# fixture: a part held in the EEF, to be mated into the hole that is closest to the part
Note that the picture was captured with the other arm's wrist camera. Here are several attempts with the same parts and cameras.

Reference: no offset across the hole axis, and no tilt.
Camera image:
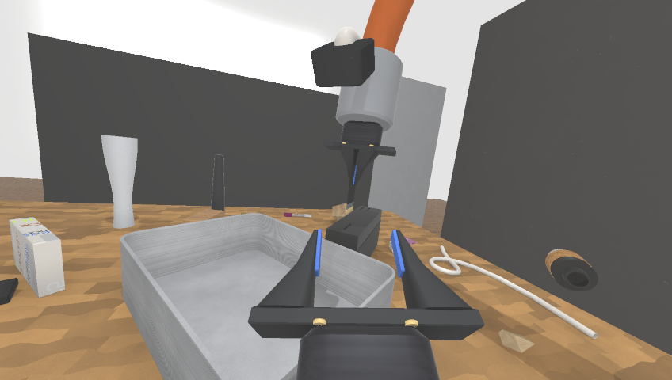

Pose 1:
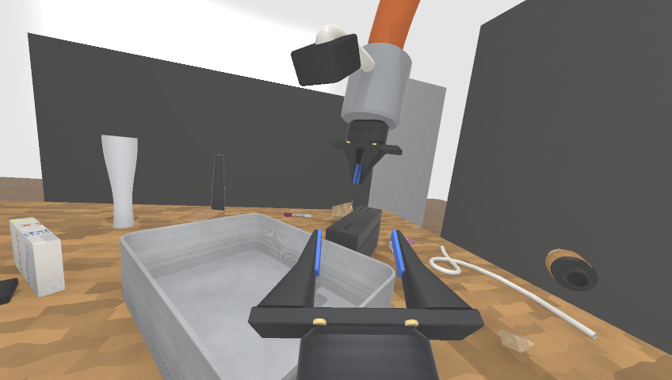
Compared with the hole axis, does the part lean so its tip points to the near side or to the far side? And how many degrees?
19° to the near side
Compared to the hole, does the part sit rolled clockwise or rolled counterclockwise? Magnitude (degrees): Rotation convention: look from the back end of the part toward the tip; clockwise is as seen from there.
15° counterclockwise
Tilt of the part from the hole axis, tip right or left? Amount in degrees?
6° left
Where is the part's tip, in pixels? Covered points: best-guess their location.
(350, 210)

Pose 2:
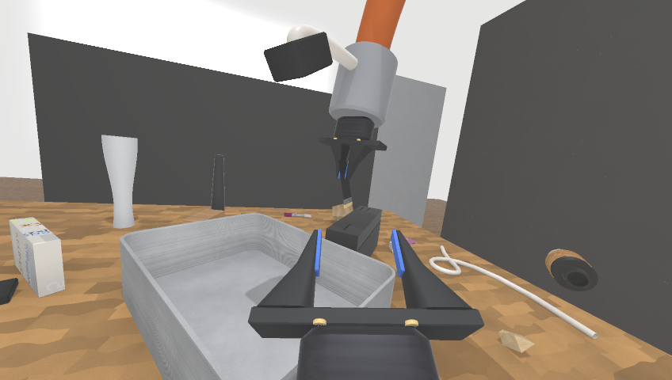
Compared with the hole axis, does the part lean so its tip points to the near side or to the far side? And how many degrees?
5° to the near side
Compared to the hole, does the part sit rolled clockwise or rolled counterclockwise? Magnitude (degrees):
1° clockwise
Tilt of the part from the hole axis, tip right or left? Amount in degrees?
14° right
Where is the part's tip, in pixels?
(348, 206)

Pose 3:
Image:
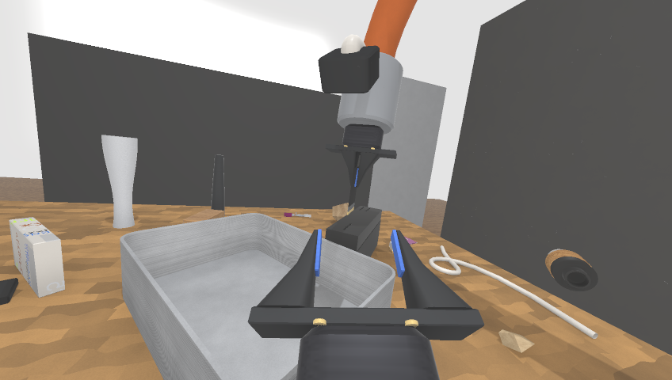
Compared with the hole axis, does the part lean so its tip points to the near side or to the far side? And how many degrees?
4° to the far side
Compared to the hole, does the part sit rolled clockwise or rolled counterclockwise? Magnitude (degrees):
1° counterclockwise
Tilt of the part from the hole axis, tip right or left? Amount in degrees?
1° left
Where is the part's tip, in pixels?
(350, 212)

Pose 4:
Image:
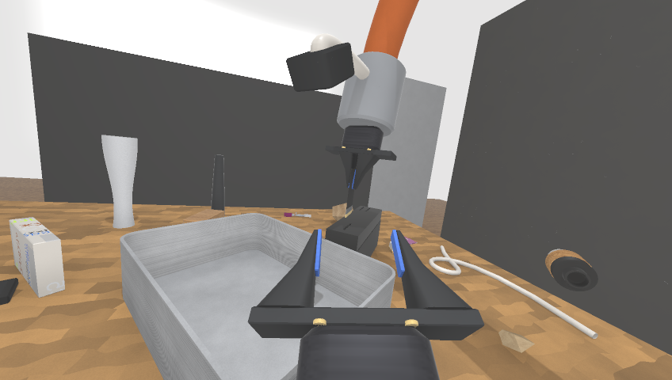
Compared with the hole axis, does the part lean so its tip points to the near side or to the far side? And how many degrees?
0°
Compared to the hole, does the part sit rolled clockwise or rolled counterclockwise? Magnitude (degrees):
3° counterclockwise
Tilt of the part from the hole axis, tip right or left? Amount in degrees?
0°
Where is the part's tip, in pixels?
(348, 215)

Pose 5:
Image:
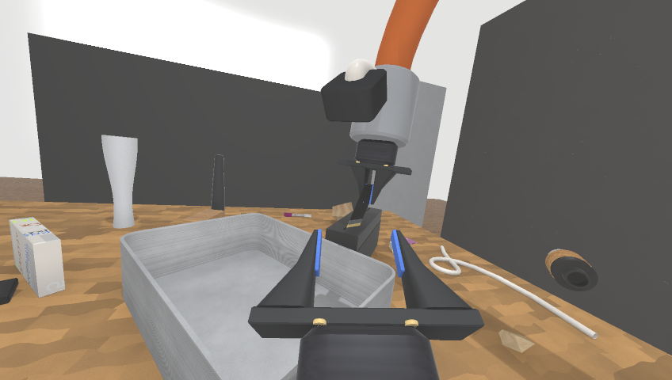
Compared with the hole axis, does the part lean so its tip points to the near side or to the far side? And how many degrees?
5° to the far side
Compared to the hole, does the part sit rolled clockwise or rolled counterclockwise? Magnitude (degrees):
20° clockwise
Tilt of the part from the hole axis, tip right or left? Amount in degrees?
15° left
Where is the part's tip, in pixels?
(353, 226)

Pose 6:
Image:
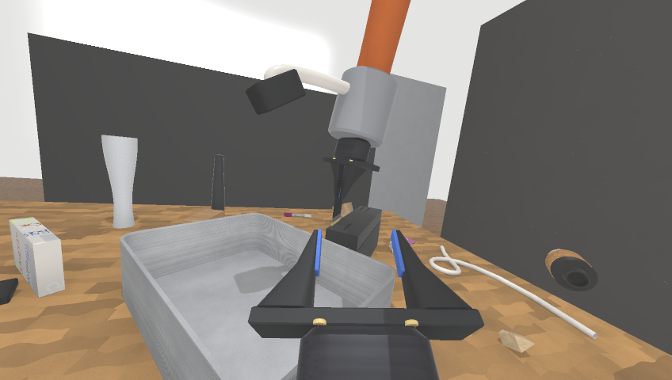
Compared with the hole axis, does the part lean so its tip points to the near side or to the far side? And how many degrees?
3° to the far side
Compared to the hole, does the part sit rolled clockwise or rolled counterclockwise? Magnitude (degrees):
1° clockwise
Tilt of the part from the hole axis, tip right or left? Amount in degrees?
1° left
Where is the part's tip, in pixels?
(335, 222)

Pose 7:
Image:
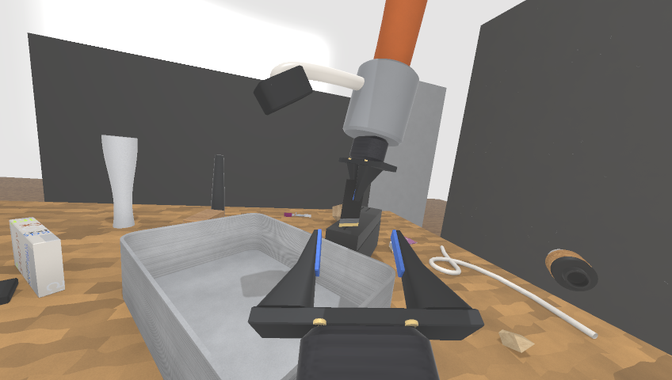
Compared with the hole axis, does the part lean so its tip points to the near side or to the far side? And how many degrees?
1° to the far side
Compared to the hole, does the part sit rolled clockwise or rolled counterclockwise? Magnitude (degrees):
40° clockwise
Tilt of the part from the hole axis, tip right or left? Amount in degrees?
3° left
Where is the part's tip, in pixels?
(348, 226)
